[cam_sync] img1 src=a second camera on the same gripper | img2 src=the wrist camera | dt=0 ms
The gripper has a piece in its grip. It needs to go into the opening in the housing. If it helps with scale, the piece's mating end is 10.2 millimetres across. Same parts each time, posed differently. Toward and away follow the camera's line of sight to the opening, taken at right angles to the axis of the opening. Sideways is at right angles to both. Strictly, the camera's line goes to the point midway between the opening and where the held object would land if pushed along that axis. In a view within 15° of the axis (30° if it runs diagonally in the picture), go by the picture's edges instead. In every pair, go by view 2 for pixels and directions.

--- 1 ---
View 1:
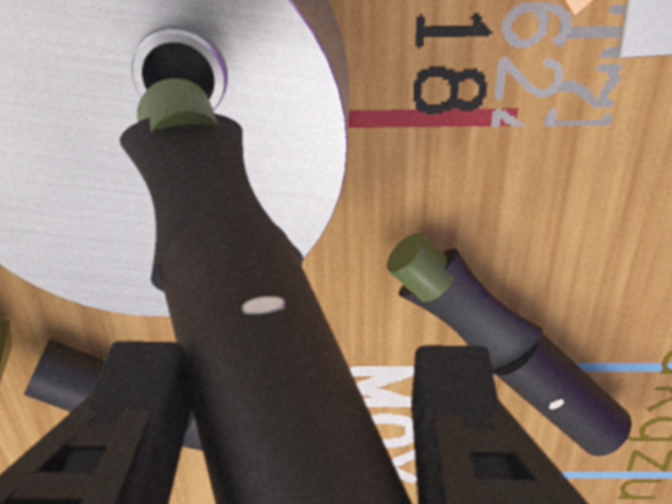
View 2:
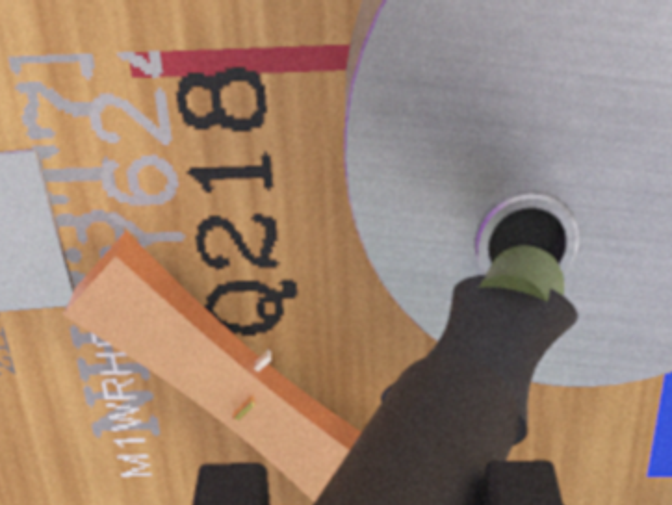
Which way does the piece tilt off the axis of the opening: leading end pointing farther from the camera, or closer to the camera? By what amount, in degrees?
9° farther

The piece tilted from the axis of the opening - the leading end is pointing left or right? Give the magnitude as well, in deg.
17° right
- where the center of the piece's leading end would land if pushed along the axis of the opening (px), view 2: (516, 245)

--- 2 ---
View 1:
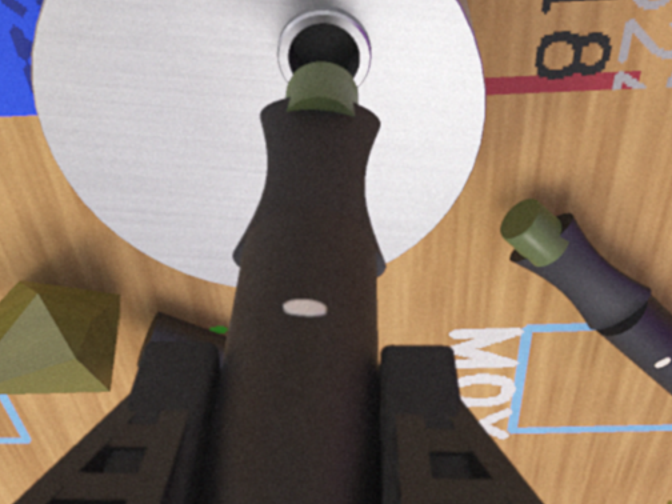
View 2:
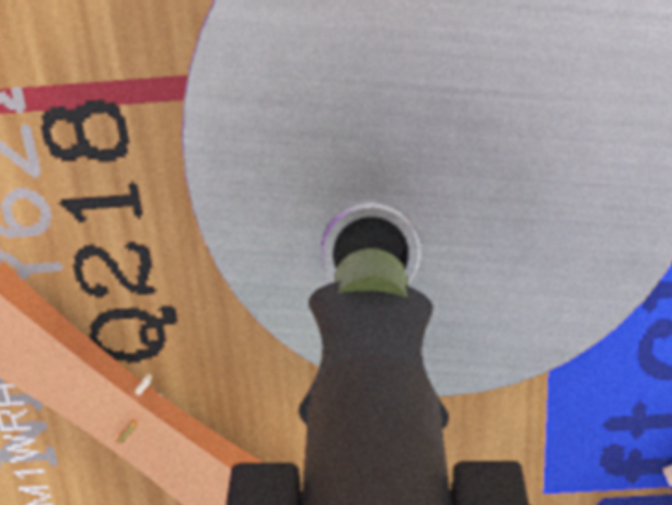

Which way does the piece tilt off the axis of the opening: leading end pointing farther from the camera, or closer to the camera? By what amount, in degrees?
0°

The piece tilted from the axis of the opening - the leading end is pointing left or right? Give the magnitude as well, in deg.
0°
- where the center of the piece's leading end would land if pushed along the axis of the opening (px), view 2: (369, 254)
